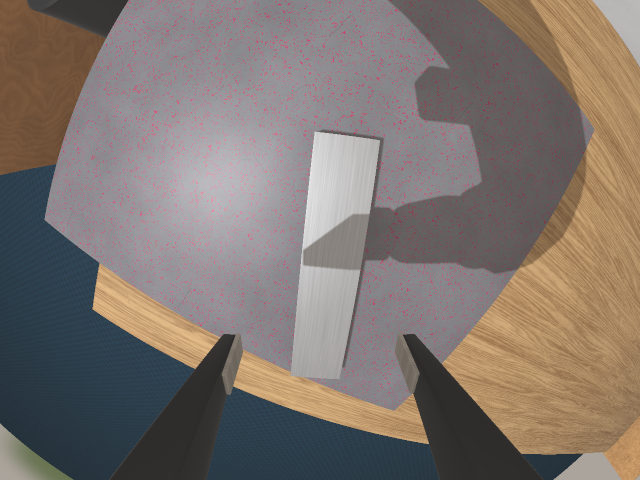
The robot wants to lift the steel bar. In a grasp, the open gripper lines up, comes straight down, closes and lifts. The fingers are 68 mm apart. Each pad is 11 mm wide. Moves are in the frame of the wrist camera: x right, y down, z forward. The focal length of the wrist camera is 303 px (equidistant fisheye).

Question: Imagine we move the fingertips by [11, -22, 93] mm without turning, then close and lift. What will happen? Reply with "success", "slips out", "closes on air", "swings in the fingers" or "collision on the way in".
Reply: success

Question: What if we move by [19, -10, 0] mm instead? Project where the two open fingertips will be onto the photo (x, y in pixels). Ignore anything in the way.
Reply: [284, 323] and [437, 319]

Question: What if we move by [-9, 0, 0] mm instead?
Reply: [223, 341] and [377, 343]

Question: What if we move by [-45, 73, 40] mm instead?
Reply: [200, 419] and [302, 427]

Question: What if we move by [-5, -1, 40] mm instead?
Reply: [250, 317] and [370, 317]

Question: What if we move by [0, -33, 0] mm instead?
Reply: [239, 267] and [398, 268]

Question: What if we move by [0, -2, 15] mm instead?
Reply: [250, 328] and [389, 328]

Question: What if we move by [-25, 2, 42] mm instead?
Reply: [218, 319] and [334, 322]
